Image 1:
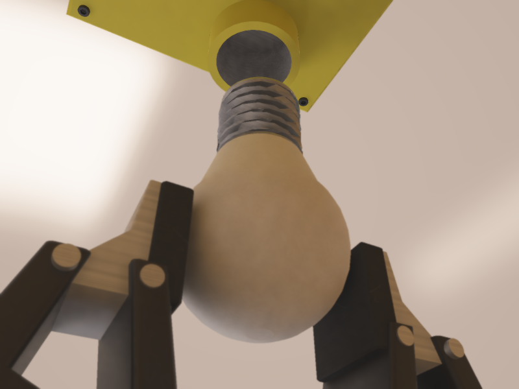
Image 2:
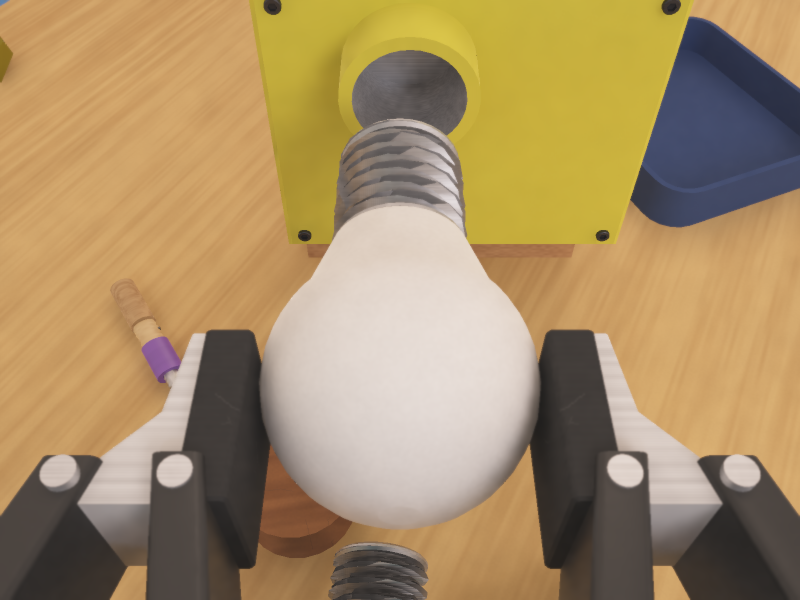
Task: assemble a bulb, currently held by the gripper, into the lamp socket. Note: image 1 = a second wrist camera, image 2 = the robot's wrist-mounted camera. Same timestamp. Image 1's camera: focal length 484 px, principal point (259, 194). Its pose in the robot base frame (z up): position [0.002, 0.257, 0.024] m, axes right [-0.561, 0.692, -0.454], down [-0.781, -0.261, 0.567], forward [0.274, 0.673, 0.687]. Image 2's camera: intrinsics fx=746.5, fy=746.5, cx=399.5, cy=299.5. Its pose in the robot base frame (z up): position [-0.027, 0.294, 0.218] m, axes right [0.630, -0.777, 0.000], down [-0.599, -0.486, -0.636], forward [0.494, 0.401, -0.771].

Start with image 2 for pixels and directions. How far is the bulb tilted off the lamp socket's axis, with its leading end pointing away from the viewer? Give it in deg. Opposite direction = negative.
0
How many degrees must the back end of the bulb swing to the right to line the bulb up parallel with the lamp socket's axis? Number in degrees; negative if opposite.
0
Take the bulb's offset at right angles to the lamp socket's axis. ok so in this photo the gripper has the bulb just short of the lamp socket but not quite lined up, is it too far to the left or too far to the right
too far to the left
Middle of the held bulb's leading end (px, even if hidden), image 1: (259, 107)
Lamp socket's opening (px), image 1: (253, 63)
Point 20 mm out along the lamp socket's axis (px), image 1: (253, 100)
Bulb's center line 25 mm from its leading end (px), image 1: (259, 163)
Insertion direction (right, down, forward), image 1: [0.00, -0.77, 0.64]
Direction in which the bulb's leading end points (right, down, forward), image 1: [0.00, -0.77, 0.64]
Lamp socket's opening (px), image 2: (409, 101)
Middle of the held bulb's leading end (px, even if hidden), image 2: (399, 165)
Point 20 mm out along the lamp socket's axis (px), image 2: (410, 158)
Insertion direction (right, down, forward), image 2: [0.00, -0.77, 0.64]
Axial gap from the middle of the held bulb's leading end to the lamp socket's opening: 22 mm
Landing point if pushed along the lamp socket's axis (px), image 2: (399, 101)
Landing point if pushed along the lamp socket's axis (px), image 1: (259, 65)
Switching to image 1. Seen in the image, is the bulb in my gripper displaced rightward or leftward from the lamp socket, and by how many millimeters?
Rightward, 2 mm
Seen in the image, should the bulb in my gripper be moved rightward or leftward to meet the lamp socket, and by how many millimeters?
Leftward, 2 mm
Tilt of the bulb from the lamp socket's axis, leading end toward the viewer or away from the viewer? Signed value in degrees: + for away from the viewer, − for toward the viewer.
0
